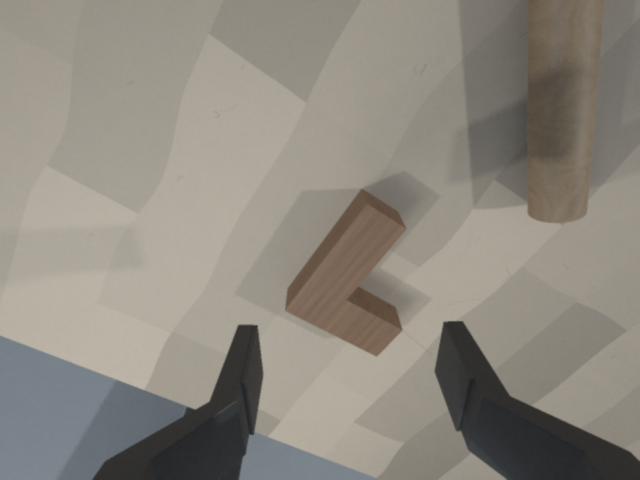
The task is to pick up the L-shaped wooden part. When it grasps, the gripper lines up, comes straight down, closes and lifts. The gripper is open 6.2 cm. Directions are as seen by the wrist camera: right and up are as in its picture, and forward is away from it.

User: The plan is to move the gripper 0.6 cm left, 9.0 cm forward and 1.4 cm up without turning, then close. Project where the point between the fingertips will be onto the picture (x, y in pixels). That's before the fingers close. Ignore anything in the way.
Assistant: (327, 279)

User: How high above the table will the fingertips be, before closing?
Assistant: 0.7 cm

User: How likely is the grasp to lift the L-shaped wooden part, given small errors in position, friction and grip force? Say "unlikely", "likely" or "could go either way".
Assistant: likely
